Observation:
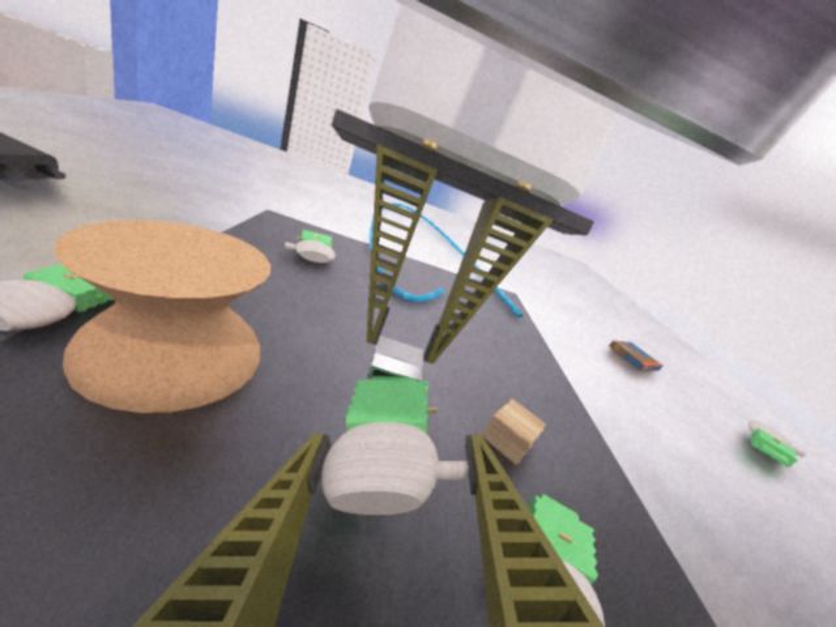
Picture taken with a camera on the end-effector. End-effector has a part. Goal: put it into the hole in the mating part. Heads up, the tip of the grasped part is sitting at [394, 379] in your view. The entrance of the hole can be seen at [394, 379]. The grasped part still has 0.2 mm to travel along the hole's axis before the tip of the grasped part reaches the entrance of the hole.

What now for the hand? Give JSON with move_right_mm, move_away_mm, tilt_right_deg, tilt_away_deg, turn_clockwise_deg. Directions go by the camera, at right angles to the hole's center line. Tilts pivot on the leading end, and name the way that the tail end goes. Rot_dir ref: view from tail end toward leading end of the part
{"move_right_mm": 0.1, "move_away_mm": -0.1, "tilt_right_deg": 0, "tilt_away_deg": 0, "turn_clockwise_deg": 21}
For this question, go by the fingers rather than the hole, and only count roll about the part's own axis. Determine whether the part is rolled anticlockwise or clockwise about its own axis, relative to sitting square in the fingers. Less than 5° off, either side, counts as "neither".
neither
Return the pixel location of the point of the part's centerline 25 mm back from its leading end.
[387, 427]
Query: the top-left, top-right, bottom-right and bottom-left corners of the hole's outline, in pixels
[374, 369], [416, 383], [413, 388], [372, 375]
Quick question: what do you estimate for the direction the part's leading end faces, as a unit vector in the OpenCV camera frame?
[-0.01, -0.43, 0.90]
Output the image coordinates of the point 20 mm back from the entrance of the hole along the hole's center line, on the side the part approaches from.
[388, 415]
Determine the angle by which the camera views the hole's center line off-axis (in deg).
37°
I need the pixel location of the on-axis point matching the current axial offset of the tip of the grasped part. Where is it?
[394, 379]
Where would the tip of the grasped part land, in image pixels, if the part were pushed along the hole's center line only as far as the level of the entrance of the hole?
[394, 379]
